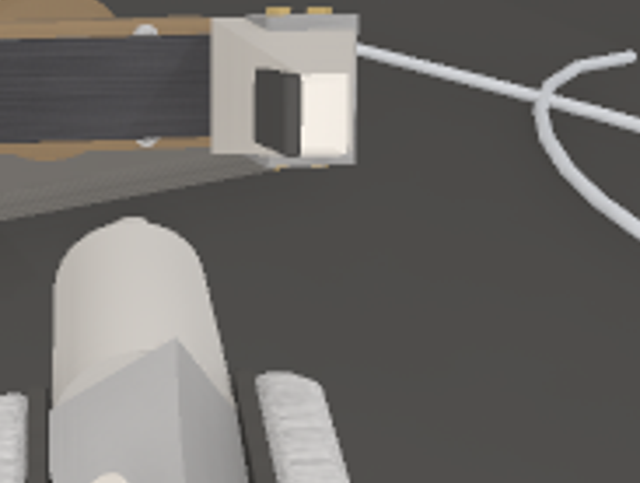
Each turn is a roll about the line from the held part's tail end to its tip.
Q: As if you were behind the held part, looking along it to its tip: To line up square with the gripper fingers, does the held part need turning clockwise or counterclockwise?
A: clockwise
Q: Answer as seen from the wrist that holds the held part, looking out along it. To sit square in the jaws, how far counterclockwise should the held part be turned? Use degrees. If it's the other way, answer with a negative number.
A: -29
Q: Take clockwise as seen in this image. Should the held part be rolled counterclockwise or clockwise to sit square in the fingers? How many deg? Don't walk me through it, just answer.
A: clockwise, 29°
